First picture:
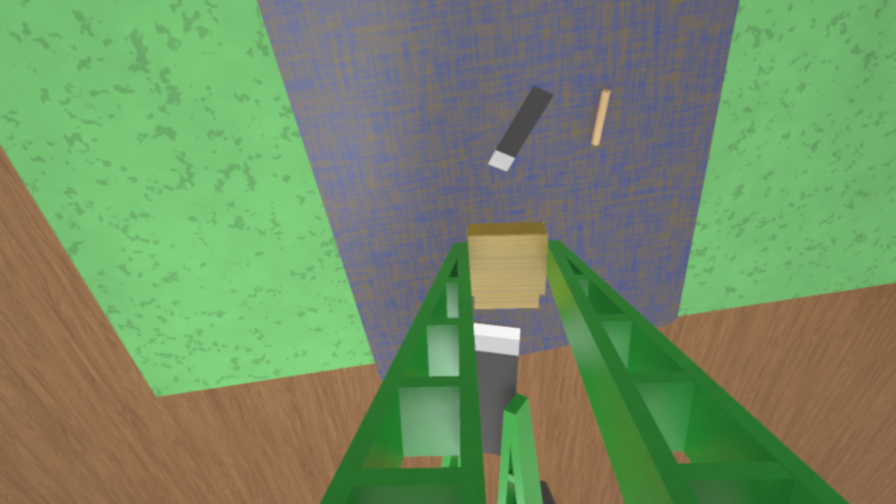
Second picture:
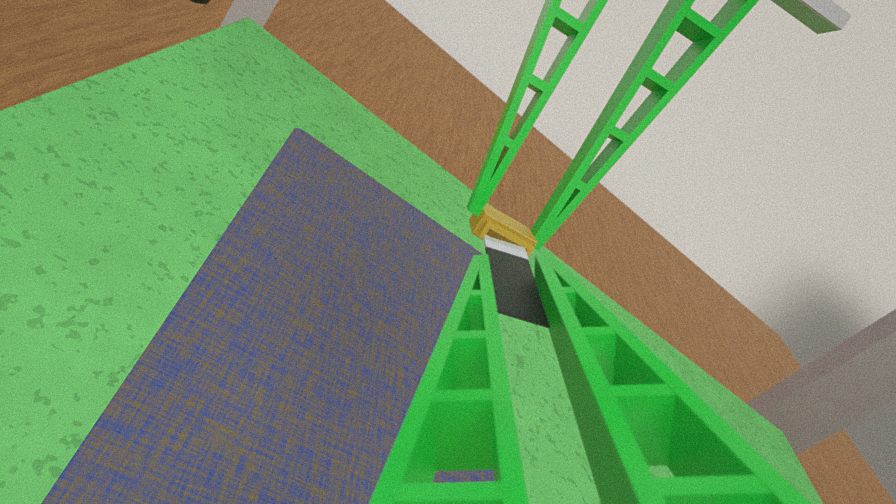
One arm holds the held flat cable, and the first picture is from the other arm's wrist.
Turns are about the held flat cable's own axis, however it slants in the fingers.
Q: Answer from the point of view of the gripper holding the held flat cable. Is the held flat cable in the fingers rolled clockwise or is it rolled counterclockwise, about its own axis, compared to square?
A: Clockwise
